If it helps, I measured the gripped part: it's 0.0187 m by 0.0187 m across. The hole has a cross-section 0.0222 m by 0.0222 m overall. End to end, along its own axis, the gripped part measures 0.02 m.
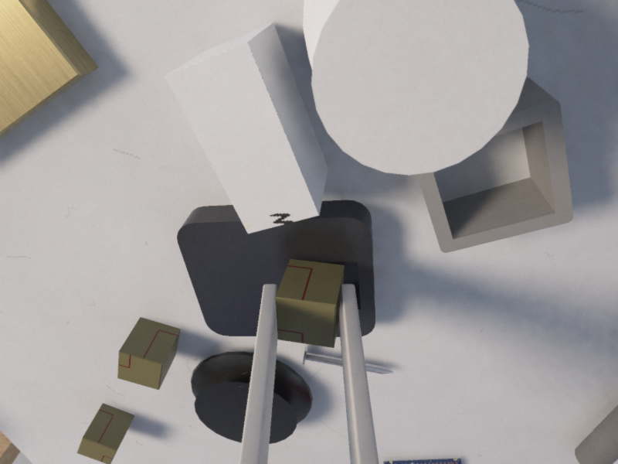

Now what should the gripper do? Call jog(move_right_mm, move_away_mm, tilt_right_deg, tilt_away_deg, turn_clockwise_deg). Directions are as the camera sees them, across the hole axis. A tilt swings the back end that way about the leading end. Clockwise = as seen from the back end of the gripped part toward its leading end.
jog(4.2, 2.8, 4, 1, -7)
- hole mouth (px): [328, 286]
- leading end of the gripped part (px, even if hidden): [316, 282]
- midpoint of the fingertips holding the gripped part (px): [308, 303]
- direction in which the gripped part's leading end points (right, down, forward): [0.19, -0.53, 0.82]
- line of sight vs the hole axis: 41°
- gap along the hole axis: 1.9 mm
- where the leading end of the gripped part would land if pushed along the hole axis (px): [317, 279]
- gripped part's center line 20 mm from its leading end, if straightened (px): [310, 324]
